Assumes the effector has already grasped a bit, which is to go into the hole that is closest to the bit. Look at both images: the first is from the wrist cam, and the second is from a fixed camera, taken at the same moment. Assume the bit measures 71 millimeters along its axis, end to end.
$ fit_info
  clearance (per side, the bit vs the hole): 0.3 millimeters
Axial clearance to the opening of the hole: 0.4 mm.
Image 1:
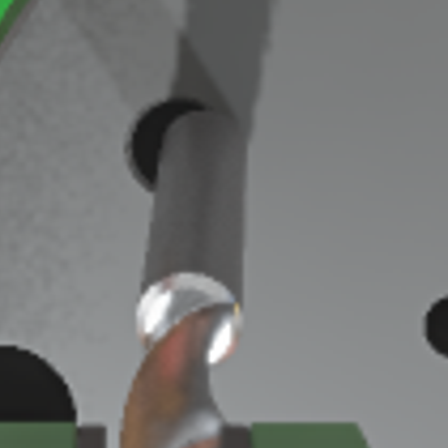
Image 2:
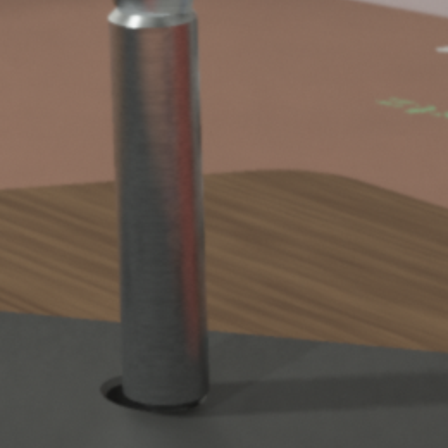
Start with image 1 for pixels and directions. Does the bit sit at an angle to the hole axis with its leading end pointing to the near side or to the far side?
Near side

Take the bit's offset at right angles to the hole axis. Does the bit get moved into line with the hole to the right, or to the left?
left

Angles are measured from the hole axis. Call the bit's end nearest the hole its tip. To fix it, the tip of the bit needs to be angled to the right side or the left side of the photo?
It needs to be angled to the left side.

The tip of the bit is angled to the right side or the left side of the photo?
It is angled to the right side.

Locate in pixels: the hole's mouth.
[177, 147]

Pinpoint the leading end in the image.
[204, 148]

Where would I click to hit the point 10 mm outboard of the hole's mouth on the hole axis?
[176, 186]

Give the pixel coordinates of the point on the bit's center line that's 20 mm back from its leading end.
[195, 253]

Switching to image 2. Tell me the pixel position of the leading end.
[166, 397]

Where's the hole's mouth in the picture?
[152, 392]

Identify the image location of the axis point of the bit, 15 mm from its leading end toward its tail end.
[160, 215]

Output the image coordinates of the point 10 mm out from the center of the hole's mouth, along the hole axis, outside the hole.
[160, 273]

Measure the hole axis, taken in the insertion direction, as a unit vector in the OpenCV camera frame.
[-0.05, 0.97, 0.23]

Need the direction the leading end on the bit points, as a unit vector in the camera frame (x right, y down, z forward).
[0.05, 0.97, 0.23]

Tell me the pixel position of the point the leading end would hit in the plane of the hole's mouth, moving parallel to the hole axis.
[166, 401]

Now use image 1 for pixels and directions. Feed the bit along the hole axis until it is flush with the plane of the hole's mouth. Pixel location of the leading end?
[204, 147]
